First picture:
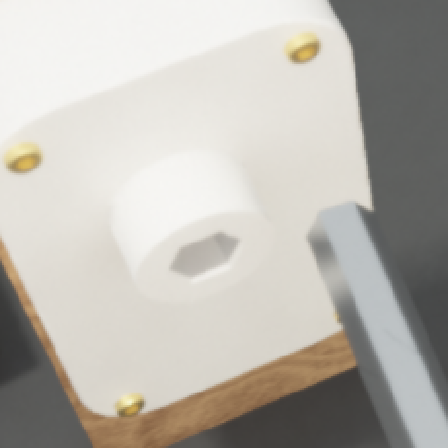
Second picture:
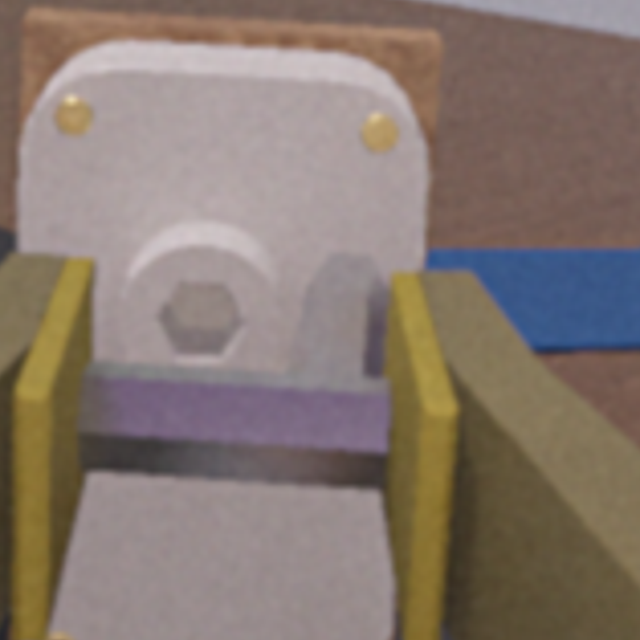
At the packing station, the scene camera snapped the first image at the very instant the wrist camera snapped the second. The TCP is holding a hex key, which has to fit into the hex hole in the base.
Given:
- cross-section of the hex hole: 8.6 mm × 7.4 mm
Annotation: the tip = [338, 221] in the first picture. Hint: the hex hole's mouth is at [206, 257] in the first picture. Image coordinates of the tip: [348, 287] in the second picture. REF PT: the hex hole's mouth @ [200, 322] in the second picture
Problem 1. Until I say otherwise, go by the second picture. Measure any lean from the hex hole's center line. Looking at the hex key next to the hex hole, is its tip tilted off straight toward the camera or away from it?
Its tip is tilted off away from the camera.

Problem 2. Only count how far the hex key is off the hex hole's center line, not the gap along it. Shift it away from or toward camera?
Away

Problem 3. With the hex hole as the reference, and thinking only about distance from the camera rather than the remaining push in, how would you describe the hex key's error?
Closer to the camera than the target
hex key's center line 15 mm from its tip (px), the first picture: [384, 330]
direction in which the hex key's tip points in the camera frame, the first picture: [-0.36, -0.81, 0.46]
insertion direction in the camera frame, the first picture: [-0.43, -0.82, 0.37]
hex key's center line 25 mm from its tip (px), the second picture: [340, 350]
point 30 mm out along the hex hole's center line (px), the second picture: [187, 436]
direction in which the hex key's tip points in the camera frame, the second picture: [0.05, -0.17, 0.98]
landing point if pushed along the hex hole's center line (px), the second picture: [345, 270]
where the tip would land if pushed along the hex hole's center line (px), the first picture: [318, 180]

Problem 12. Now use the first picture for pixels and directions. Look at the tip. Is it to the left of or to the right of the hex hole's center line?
right

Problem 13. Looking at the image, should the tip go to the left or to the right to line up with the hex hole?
left

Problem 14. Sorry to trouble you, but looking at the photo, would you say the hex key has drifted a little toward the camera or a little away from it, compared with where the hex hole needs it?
toward
